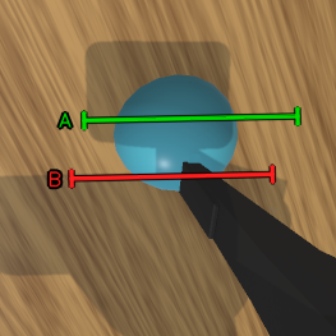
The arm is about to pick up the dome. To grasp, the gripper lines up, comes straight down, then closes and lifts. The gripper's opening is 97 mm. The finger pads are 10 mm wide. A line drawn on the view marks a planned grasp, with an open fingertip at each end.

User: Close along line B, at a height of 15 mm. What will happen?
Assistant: It slips out of the fingers as they lift.
